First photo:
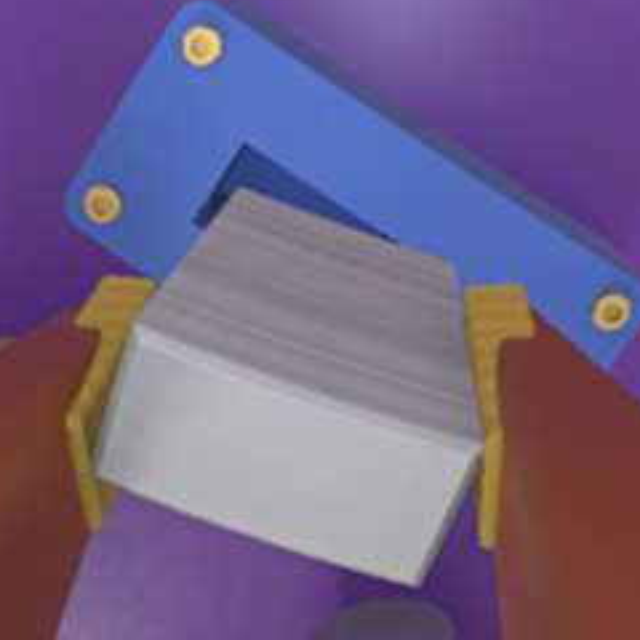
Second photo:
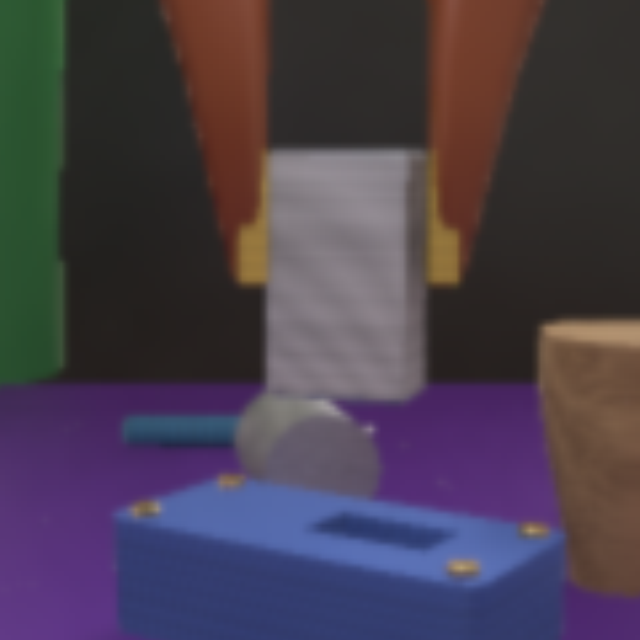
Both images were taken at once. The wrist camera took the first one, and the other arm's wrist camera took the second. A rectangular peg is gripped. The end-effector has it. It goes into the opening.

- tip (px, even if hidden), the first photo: (327, 276)
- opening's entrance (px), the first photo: (294, 233)
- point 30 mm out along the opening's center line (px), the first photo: (262, 309)
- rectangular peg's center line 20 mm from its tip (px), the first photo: (310, 346)
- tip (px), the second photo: (346, 395)
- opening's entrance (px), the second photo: (381, 530)
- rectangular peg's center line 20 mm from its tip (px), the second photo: (347, 281)
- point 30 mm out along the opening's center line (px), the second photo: (383, 366)
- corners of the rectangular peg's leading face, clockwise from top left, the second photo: (274, 396), (297, 386), (417, 394), (399, 404)
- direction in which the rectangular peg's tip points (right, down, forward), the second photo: [-0.02, 0.98, 0.20]
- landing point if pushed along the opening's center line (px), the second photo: (345, 534)
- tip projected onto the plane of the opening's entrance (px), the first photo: (342, 218)
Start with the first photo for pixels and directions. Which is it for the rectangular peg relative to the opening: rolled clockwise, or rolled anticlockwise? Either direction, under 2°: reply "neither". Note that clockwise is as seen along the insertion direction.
anticlockwise
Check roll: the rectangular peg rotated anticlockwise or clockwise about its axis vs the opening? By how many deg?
anticlockwise, 14°
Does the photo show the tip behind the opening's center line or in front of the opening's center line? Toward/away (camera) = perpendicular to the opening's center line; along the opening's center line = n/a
in front
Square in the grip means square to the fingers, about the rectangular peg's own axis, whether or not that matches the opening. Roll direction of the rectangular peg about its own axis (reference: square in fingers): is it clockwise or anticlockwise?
clockwise
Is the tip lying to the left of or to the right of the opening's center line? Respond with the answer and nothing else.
right
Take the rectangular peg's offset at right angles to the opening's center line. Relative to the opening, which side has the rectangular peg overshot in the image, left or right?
Right
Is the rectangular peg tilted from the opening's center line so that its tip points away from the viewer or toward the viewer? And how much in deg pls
0°
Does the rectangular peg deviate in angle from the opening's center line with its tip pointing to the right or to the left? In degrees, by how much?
0°
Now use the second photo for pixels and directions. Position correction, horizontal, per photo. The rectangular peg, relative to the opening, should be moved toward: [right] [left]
Right
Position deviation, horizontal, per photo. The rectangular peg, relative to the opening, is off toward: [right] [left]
Left
